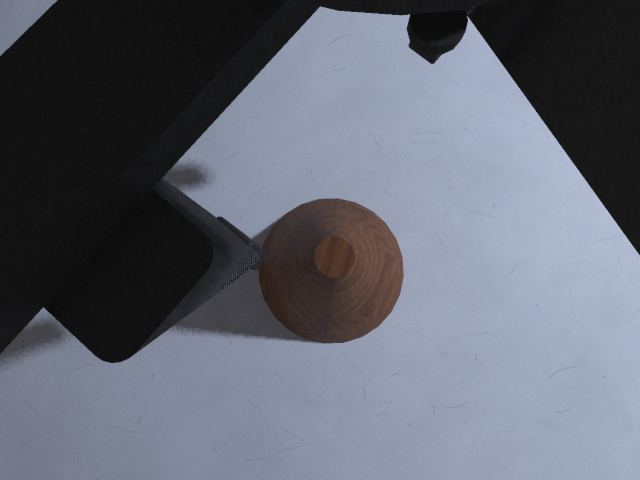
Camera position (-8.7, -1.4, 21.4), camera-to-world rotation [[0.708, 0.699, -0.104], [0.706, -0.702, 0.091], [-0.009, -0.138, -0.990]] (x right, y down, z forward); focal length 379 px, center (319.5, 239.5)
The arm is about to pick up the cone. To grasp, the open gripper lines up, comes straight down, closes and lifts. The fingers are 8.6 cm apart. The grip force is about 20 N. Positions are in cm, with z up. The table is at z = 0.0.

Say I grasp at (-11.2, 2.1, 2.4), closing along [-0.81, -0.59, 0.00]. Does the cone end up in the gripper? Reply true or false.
false
